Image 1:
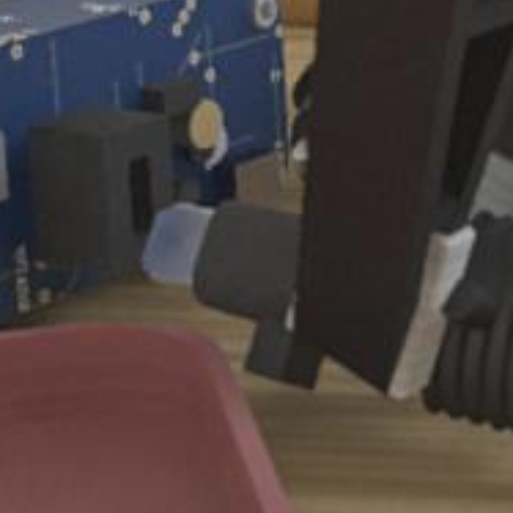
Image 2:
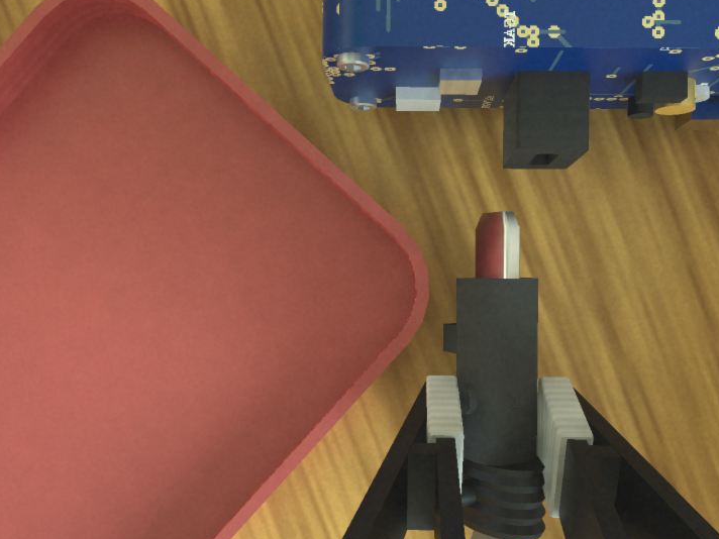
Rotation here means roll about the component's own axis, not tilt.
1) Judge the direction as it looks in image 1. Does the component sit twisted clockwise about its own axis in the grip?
yes

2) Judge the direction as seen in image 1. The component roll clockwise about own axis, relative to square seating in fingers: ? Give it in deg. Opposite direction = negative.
31

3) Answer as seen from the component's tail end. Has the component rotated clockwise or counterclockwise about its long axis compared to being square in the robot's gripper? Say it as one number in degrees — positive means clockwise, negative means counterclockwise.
31

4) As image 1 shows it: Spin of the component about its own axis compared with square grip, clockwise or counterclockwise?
clockwise
